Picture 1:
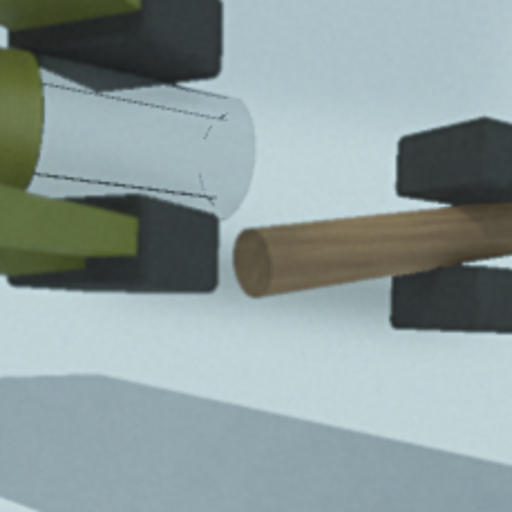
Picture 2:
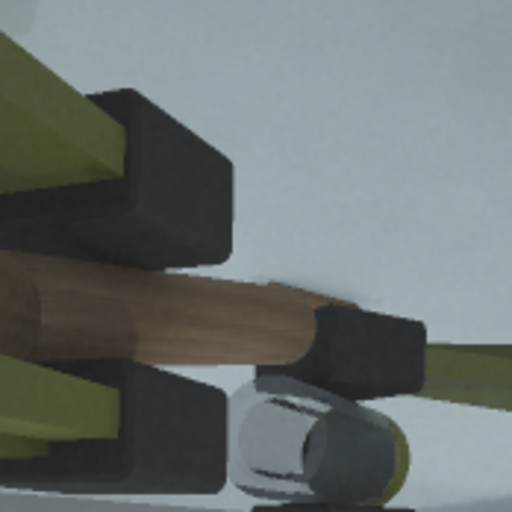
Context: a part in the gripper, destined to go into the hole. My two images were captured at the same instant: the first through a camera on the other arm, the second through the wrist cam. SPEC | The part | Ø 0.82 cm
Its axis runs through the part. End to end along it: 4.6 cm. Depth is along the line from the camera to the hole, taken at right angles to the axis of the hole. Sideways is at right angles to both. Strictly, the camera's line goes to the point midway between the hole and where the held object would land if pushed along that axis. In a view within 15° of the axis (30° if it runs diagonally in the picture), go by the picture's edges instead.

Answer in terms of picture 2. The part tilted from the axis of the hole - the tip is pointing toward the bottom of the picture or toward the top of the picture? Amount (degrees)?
up, 10.0°
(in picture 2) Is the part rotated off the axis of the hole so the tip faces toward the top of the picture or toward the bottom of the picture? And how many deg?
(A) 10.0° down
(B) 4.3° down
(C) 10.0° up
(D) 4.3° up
C
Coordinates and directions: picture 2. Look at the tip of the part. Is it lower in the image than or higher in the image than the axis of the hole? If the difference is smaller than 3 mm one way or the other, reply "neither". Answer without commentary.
higher
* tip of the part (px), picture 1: (251, 263)
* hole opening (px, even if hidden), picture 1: (223, 160)
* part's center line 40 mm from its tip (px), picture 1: (485, 231)
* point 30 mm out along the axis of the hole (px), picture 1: (413, 192)
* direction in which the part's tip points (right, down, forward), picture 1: [-0.81, 0.18, -0.56]
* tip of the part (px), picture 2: (281, 325)
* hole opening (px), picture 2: (270, 436)
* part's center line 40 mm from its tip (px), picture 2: (46, 312)
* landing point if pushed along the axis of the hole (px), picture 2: (292, 331)
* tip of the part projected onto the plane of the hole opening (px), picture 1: (230, 261)
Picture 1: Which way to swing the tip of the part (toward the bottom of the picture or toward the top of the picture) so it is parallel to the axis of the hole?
up
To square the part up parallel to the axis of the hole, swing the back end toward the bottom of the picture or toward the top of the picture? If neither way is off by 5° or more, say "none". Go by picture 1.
down
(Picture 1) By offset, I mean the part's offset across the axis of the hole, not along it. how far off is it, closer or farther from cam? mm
closer, 4.2 mm
